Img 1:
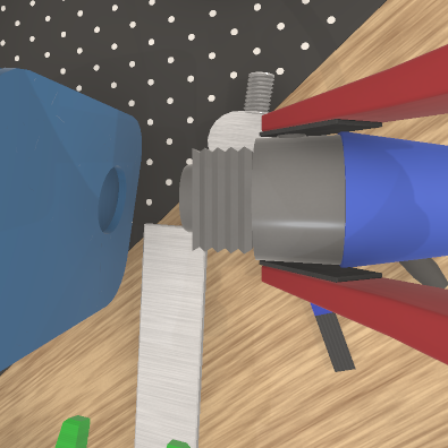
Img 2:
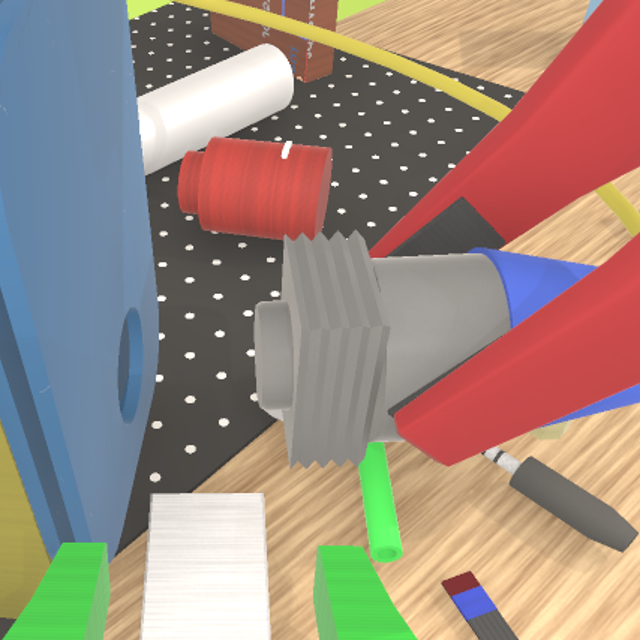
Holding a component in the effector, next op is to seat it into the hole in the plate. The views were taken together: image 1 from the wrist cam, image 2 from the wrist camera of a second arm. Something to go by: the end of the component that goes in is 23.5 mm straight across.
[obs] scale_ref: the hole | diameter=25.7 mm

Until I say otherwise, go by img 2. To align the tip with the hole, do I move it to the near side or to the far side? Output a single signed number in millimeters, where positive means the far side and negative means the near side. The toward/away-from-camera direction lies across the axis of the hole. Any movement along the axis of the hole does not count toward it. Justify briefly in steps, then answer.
Img 2: tip at (258, 356), hole at (131, 366)
Img 1: tip at (186, 198), hole at (113, 200)
Let g be the gap along the axis, d the offset away from img 2's camera, and s the offset downward in img 2
s ≈ -3.5 mm
In img 2 it looks 27.2 mm out along the axis: 0.98 g + 0.2 d = 27.2
In img 1 it looks -5.0 mm across the axis (down is positive): -0.78 d + 0.62 s = -5.0
Solving: g = 27.0 mm, d = 3.6 mm
Answer: -3.6
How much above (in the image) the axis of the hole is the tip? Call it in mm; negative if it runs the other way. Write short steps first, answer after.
Tip at (258, 356), hole at (131, 366)
Gap along the axis ≈ 27.1 mm
Pushed straight in, it lands at (135, 350)
Its miss has a component of 16.0 px toward the top of the picture
Scale that way ≈ 4.6 px/mm
Offset = 16.0 / 4.6 = 3.5 mm
Answer: 3.5
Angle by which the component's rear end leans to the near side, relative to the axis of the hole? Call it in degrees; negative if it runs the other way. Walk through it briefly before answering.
Tip at (258, 356)
30 mm back along its center line: (397, 350)
If it were straight, that would be at (400, 364)
The difference has a component of 2.2 px to the far side
At about 0.68 px/mm, that's 2.2 / 0.68 = 3.2 mm
Its rear end leans asin(3.2 / 30) = 6° that way, so its tip points to the near side
Answer: -6
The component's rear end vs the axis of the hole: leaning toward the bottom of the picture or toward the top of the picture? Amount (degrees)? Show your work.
Tip at (258, 356)
30 mm back along its center line: (397, 350)
If it were straight, that would be at (400, 364)
The difference has a component of 14.1 px toward the top of the picture
At about 4.72 px/mm, that's 14.1 / 4.72 = 3.0 mm
Its rear end leans asin(3.0 / 30) = 6° that way, so its tip points toward the bottom of the picture
Answer: 6 deg up
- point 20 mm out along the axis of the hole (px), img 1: (165, 209)
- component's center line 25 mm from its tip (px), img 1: (263, 198)
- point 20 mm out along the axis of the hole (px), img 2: (223, 371)
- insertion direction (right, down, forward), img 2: [-0.99, -0.06, 0.12]
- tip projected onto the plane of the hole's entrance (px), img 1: (114, 186)
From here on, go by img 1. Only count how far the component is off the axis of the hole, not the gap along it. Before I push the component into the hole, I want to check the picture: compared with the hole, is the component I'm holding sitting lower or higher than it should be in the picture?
higher
